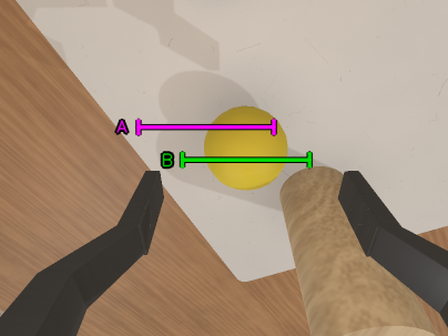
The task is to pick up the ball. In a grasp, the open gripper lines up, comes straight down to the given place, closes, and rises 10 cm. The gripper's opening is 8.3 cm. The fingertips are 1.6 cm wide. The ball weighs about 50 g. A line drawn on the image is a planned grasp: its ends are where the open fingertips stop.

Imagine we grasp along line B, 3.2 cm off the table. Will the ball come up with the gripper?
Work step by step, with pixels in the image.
Open fingertips: [182, 159] and [309, 159]
Way in: clear.
The fingers overlap it by 2.3 cm from their tips.
Width at the pads: 5.3 cm
Once gripped, the pads press on it about 10° from head-on.
Weight: about 50 g
Center of mass: [245, 147], 0.7 cm horizontally from the middle of where it's gripped
The pads can hold that.
Answer: Yes.
